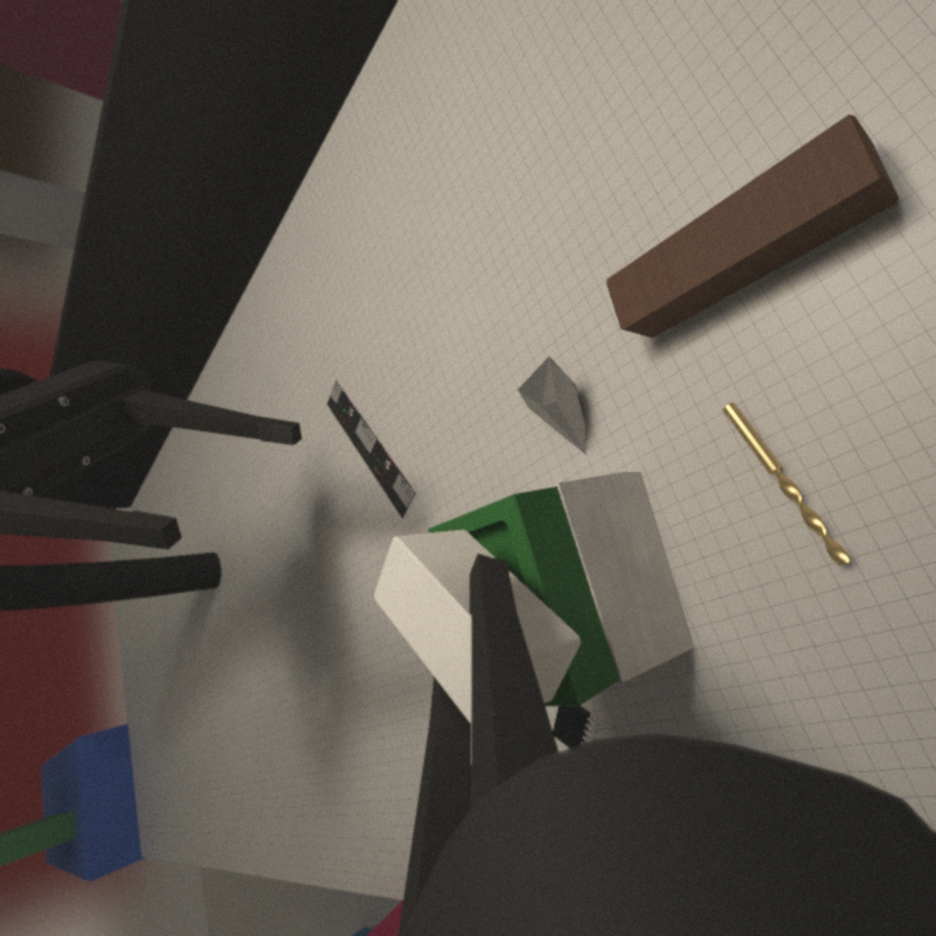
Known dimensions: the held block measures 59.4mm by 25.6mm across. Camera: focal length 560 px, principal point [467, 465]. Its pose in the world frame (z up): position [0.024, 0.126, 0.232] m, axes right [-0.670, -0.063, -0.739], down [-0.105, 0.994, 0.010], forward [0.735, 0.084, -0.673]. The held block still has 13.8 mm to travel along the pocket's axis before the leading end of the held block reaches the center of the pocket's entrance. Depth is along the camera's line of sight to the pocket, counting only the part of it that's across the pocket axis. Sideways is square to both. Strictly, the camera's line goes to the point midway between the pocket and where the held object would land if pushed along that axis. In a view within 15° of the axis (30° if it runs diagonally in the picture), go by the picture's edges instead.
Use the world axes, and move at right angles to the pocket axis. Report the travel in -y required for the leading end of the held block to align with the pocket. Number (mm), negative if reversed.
-7
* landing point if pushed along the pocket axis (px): [530, 598]

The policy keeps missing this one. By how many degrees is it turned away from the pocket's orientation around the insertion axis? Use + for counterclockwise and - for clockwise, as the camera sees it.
43.1°

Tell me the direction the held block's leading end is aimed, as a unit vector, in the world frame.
[0.00, 0.02, -1.00]
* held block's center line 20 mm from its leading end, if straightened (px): [460, 625]
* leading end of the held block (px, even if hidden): [503, 608]
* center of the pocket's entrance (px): [504, 607]

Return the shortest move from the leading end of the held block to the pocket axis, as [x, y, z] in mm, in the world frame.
[12.2, 6.9, -0.1]
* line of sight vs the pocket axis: 46.2°

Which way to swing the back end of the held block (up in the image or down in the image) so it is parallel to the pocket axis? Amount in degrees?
5.1° down

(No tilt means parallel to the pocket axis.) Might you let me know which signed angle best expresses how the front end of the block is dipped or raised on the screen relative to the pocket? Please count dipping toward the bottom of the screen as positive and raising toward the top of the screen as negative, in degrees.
+5.1°

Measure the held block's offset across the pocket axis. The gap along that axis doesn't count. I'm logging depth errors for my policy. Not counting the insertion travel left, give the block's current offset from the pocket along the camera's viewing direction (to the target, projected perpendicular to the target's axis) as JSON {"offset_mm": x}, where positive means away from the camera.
{"offset_mm": -14}

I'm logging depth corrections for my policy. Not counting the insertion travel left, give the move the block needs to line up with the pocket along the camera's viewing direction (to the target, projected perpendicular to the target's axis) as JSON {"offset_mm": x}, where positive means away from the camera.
{"offset_mm": 14}
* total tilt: 5.2°
